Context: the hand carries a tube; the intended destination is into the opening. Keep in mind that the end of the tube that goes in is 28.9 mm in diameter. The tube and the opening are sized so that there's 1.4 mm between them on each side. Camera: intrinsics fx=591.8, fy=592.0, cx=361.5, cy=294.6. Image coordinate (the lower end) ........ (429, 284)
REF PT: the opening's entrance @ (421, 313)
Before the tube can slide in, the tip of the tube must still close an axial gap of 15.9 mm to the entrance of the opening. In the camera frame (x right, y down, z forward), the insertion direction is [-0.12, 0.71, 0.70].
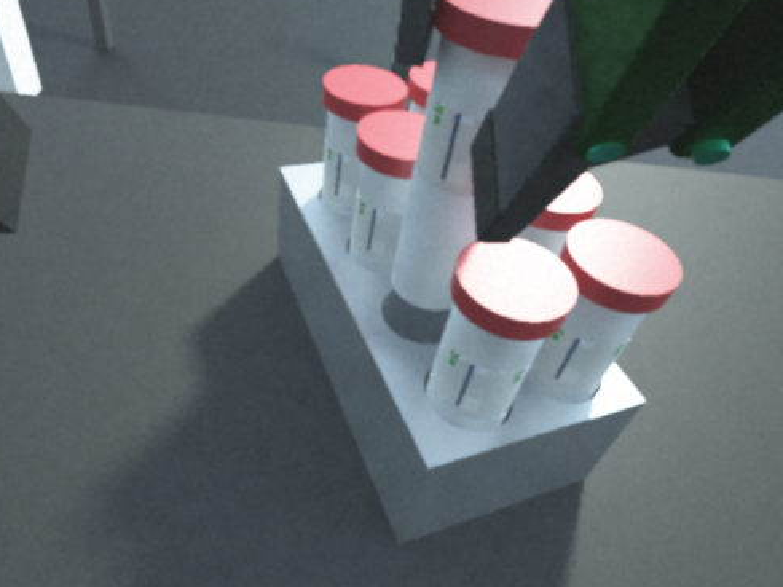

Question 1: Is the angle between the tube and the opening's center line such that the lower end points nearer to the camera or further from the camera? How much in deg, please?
0 degrees

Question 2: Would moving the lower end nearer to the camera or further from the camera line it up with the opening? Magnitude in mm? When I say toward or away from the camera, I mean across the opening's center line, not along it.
0.0 mm

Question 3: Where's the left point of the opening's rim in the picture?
(382, 302)

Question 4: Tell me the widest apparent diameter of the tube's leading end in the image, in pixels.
70 px

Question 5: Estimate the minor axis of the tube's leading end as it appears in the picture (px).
46 px

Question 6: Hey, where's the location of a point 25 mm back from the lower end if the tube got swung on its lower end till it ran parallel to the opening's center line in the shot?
(443, 231)

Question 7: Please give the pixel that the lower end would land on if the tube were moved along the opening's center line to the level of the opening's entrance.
(421, 313)

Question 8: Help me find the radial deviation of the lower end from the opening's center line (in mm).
0.0 mm
